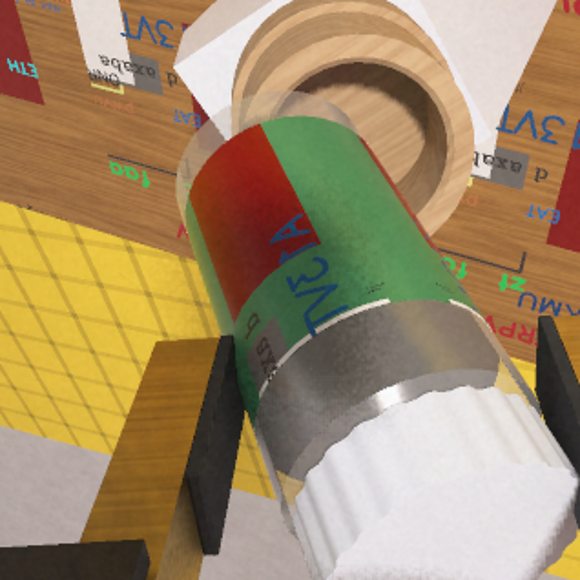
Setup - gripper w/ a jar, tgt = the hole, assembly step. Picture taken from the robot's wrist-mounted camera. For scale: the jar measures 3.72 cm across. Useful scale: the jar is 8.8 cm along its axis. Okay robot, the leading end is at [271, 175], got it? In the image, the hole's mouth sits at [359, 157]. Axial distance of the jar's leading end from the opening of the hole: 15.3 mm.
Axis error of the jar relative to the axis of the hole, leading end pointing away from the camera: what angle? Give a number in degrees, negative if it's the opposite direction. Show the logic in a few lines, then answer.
Leading end at [271, 175]
50 mm back along its center line: [356, 349]
If it were straight, that would be at [281, 298]
The difference has a component of 74.5 px farther from the camera
At about 5.87 px/mm, that's 74.5 / 5.87 = 12.7 mm
Its back end leans asin(12.7 / 50) = 15° that way, so its leading end points closer to the camera
Final answer: -15
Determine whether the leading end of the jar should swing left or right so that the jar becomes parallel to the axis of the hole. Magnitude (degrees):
10 degrees right
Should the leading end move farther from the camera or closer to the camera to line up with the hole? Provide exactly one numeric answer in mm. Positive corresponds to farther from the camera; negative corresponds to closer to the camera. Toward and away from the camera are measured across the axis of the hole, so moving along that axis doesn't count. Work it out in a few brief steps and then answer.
Leading end at [271, 175], hole at [359, 157]
Gap along the axis ≈ 15.3 mm
Pushed straight in, it lands at [269, 150]
Its miss has a component of 25.8 px closer to the camera
Scale that way ≈ 4.62 px/mm
Offset = 25.8 / 4.62 = 5.6 mm
Final answer: 5.6
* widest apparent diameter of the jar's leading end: 173 px
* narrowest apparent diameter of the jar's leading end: 144 px
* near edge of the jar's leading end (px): [255, 99]
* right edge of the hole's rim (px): [447, 137]
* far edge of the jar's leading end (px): [285, 241]
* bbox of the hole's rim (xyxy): [267, 64, 448, 240]
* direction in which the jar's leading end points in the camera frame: [-0.34, -0.65, 0.67]
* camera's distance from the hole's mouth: 18.3 cm
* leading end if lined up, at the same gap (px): [368, 182]
